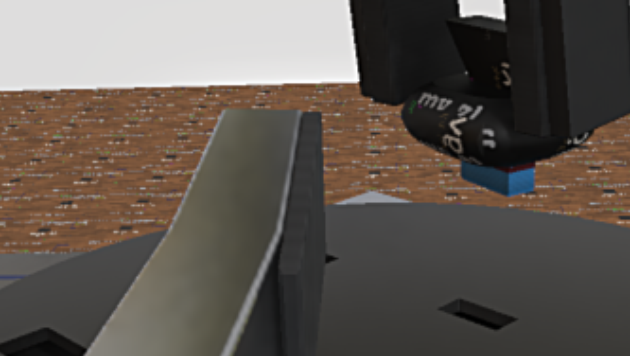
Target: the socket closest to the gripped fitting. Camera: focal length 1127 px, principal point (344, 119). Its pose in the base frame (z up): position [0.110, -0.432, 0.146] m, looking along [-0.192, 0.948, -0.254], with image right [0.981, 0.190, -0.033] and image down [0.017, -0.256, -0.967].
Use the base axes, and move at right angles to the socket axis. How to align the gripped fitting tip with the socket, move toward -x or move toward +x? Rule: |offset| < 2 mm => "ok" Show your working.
Move to the right ≈ -4.2 mm, along [1.00, 0.07, 0.00]
Move further from the camera ≈ -4.4 mm, along [-0.07, 1.00, 0.00]
x: -4.2 × 1.0 + -4.4 × -0.07 = -3.9 mm
Answer: -x

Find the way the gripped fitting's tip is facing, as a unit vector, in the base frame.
[-0.01, 0.00, -1.00]

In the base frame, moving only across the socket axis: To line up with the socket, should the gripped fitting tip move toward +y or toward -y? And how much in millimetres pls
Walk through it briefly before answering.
Move to the right ≈ -4.2 mm, along [1.00, 0.07, 0.00]
Move further from the camera ≈ -4.4 mm, along [-0.07, 1.00, 0.00]
y: -4.2 × 0.07 + -4.4 × 1.0 = -4.7 mm
Answer: -y, 4.7 mm

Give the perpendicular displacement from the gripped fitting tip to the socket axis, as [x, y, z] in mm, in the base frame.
[-3.9, -4.7, 0.0]

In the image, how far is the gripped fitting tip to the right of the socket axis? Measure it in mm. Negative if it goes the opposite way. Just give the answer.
4.2

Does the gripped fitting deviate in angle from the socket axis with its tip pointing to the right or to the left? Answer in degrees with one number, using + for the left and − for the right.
1

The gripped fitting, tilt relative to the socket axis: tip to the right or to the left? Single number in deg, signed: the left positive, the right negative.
1

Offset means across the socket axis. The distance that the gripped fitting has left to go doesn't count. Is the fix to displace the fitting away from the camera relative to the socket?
No

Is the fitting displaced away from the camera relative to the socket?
Yes

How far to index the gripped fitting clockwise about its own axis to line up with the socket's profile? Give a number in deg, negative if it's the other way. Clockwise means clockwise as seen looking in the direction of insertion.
-12

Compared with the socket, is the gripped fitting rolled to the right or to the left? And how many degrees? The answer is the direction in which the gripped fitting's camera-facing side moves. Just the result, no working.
left, 12 deg
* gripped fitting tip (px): (496, 185)
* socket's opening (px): (477, 314)
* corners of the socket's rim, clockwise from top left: (436, 309), (459, 298), (519, 319), (496, 330)
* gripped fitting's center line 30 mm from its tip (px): (498, 46)
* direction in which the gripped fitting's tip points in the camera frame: [0.02, 0.97, 0.25]
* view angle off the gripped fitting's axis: 72 deg
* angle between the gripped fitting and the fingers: 6 deg
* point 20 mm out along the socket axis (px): (476, 226)
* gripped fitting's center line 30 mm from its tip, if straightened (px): (497, 46)
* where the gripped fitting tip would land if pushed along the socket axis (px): (496, 305)
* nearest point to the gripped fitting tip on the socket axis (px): (476, 191)
